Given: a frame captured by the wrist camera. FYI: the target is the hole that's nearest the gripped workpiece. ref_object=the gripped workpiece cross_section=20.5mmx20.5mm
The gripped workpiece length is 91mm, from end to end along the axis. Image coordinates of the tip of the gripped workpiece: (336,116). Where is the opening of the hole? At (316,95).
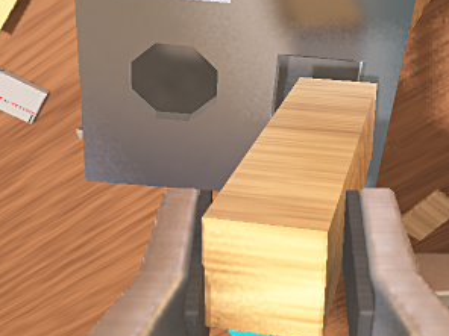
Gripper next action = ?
Swing the gripped workpiece's back end 9.7 degrees right and 16.7 degrees away from the camera, pivoting on its leading end. Roll it 5.6 degrees clockwise, as seen from its back end. Move the gripped workpiece 5.0 mm left and 4.0 mm away from the camera. Then push it straight in.
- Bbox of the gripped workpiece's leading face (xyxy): [299, 79, 374, 153]
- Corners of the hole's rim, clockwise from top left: (280,56), (362,64), (350,131), (273,125)
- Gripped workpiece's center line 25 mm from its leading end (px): (322,147)
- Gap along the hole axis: 18.3 mm
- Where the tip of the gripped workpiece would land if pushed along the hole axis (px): (332,81)
